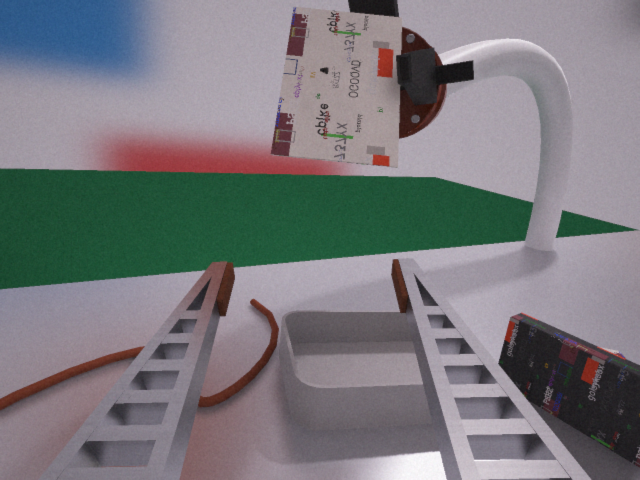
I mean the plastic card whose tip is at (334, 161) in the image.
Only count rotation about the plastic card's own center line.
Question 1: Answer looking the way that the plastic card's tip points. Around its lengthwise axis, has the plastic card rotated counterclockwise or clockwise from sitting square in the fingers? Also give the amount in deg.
counterclockwise, 20°
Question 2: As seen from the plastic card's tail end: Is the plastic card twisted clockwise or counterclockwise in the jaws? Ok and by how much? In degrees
counterclockwise, 20°
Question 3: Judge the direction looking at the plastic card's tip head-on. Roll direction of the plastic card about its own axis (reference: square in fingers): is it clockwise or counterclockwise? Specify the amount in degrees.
clockwise, 20°
